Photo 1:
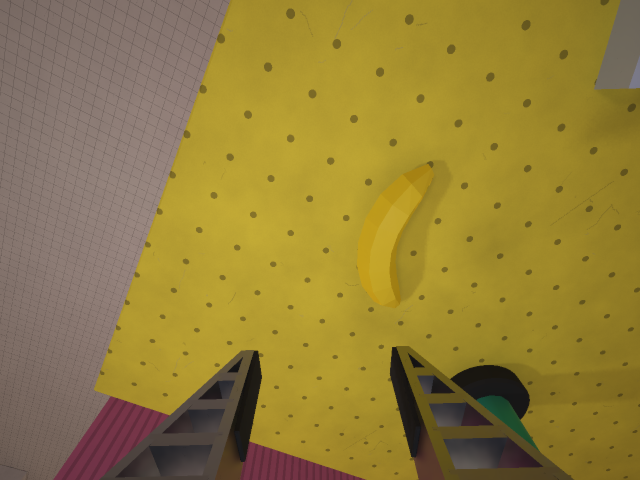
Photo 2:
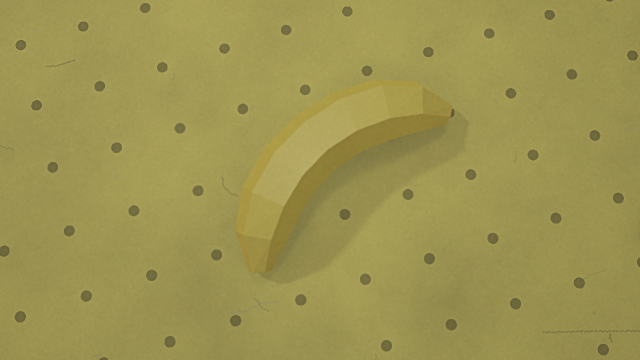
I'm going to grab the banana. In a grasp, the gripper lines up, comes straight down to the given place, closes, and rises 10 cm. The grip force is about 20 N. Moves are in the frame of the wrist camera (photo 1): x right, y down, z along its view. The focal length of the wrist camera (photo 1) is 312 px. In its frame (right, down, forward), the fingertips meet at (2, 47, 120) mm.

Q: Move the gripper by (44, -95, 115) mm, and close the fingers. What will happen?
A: A finger hits the banana on the way in.

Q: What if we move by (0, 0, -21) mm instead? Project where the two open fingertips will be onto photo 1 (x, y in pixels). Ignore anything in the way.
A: (247, 389) and (405, 385)

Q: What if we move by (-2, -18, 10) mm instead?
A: (260, 312) and (381, 308)
